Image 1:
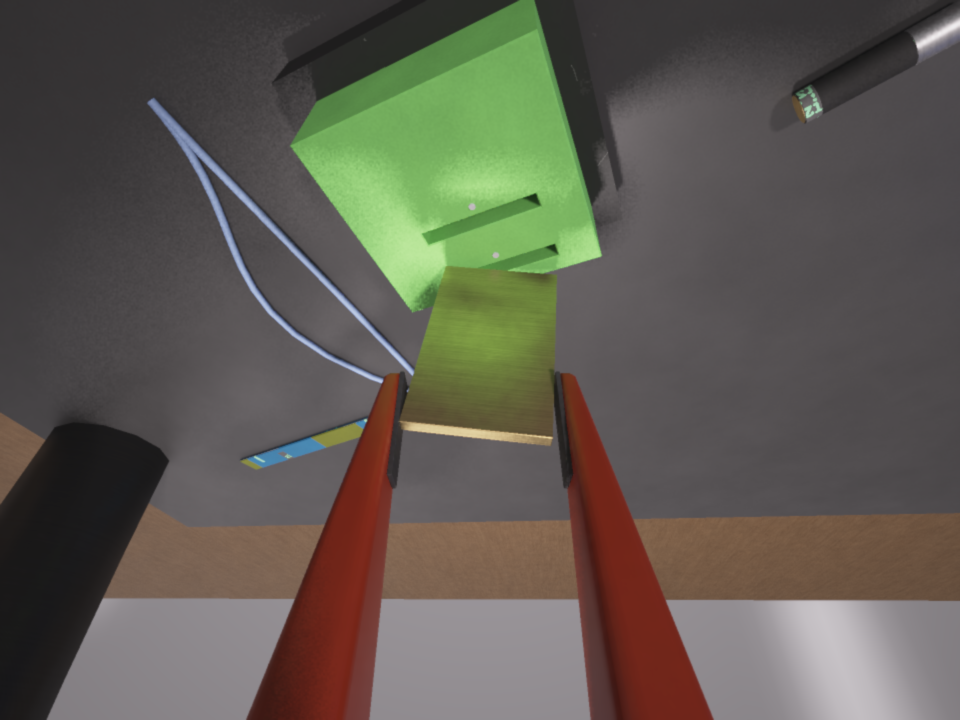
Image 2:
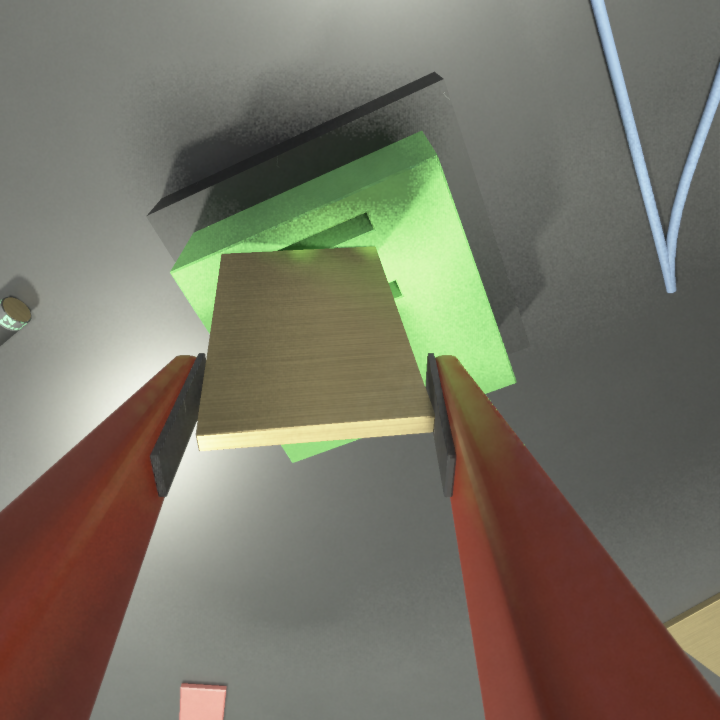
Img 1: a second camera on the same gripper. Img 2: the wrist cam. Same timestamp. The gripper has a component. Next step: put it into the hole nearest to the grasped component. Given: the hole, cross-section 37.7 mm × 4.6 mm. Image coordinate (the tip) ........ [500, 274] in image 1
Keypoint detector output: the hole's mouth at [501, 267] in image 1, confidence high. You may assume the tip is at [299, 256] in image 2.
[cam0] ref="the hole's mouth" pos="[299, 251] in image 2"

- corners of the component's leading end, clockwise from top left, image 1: [445, 265], [556, 274], [555, 282], [446, 273]
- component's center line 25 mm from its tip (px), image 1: [492, 324]
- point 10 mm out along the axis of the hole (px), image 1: [501, 287]
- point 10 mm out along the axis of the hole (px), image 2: [296, 267]
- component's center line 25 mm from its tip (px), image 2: [305, 308]
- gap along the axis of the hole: 3 mm
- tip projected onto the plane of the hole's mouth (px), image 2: [300, 251]
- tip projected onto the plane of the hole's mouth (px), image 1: [500, 267]
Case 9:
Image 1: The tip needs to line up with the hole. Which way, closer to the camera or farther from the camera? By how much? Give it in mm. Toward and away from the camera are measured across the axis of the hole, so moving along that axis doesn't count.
0 mm
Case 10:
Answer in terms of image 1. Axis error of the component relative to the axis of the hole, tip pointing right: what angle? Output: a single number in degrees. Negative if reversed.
+5
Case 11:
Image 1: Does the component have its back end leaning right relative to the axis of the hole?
no
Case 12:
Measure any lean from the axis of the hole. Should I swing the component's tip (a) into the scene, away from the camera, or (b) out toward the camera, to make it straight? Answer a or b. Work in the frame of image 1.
b
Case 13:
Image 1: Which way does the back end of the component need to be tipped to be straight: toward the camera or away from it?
The back end needs to be tipped away from the camera.
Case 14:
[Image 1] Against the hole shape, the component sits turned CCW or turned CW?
CW
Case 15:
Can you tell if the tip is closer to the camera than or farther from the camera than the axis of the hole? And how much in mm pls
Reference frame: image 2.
0 mm
